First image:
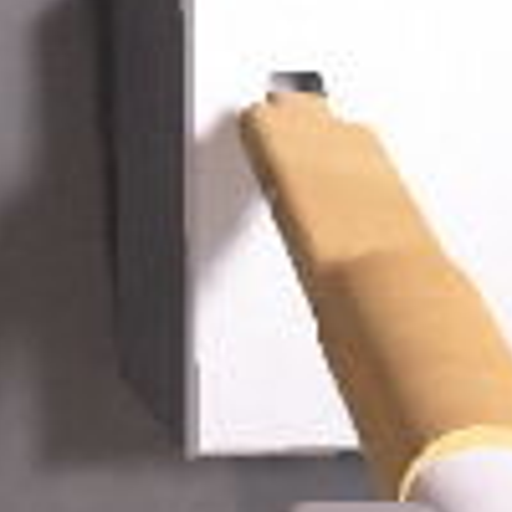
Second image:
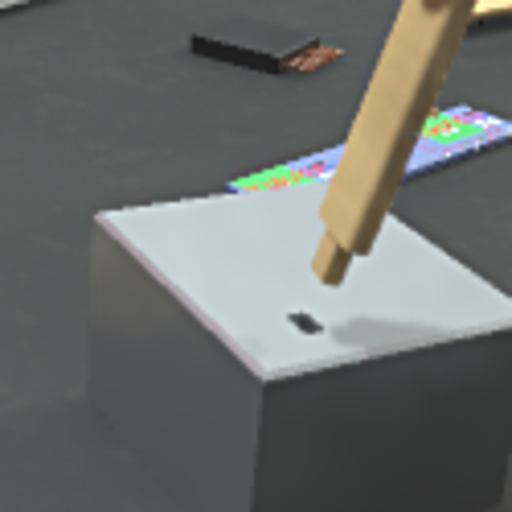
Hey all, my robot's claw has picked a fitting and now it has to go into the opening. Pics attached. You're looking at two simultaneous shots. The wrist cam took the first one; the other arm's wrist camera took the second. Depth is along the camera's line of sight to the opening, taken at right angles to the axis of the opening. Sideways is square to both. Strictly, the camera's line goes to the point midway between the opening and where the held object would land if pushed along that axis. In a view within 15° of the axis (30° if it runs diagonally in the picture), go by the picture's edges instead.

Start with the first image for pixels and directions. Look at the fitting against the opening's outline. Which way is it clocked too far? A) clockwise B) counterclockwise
A
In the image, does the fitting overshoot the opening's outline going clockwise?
Yes.
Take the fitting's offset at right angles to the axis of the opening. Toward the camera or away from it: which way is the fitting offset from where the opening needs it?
Toward
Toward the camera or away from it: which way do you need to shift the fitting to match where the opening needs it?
Away
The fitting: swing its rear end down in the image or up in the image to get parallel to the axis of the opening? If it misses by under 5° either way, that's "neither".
up
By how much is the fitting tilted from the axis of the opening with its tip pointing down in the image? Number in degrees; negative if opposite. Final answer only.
-15
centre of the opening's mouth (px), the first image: x=295, y=90
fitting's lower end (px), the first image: x=294, y=107
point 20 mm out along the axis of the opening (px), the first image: x=374, y=120
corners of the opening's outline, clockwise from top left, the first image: x=263, y=72, x=326, y=70, x=326, y=108, x=263, y=109
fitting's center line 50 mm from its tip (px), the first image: x=459, y=441
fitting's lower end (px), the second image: x=325, y=276
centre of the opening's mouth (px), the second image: x=305, y=323
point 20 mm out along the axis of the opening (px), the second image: x=324, y=159
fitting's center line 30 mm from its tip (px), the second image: x=430, y=23
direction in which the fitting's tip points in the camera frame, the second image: [-0.35, 0.84, 0.41]
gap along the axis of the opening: 7 mm
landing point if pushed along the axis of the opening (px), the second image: x=318, y=330
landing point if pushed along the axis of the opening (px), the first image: x=270, y=97
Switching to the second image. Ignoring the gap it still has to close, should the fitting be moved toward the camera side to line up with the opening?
No
